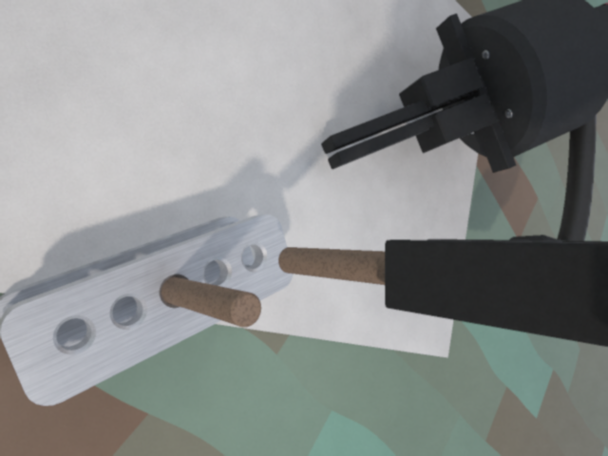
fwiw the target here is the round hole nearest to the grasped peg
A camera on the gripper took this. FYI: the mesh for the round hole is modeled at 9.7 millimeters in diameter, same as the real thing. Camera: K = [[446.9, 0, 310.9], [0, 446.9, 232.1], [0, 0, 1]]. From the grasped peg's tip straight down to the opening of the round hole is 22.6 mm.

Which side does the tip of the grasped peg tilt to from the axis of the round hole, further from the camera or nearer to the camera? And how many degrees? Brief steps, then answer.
If it were straight, the grasped peg would be seen about 36° from end-on
It's seen about 36° from end-on
Its rear end leans 36 - 36 = 0°
Answer: 0°
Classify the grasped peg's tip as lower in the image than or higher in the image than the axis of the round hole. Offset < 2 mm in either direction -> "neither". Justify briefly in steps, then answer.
Tip at x=288, y=260, round hole at x=254, y=256
Gap along the axis ≈ 22.6 mm
Pushed straight in, it lands at x=254, y=257
Its miss has a component of 0.3 px toward the bottom of the picture
Scale that way ≈ 2.54 px/mm
Offset = 0.3 / 2.54 = 0.1 mm
Answer: neither
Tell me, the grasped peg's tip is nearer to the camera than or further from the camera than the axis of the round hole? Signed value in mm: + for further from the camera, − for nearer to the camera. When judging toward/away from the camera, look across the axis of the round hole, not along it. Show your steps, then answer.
Tip at x=288, y=260, round hole at x=254, y=256
Gap along the axis ≈ 22.6 mm
Pushed straight in, it lands at x=254, y=257
Its miss has a component of 0.3 px further from the camera
Scale that way ≈ 2.18 px/mm
Offset = 0.3 / 2.18 = 0.1 mm
Answer: 0.1
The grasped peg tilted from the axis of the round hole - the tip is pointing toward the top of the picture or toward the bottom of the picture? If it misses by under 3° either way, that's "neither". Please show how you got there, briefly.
Tip at x=288, y=260
30 mm back along its center line: x=346, y=264
If it were straight, that would be at x=345, y=264
The difference has a component of 0.1 px toward the bottom of the picture
At about 3.32 px/mm, that's 0.1 / 3.32 = 0.0 mm
Its rear end leans asin(0.0 / 30) = 0° that way
Answer: neither
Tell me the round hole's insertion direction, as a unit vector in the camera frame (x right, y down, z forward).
[-0.62, 0.00, 0.78]
